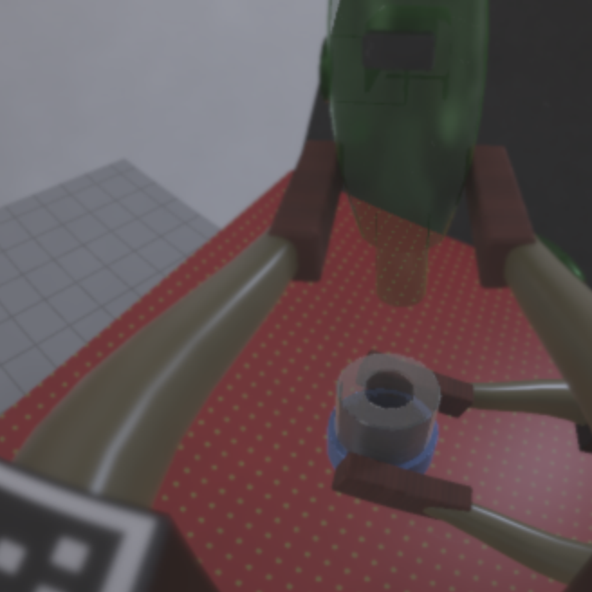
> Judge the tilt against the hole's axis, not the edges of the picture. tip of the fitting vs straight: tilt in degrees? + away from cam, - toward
-3.7°
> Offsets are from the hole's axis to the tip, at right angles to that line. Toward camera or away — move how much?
2.8 mm toward the camera.
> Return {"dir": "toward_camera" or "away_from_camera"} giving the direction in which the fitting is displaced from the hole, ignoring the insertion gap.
{"dir": "away_from_camera"}
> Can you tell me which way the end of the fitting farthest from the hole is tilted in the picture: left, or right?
Left
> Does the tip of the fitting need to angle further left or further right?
Further left
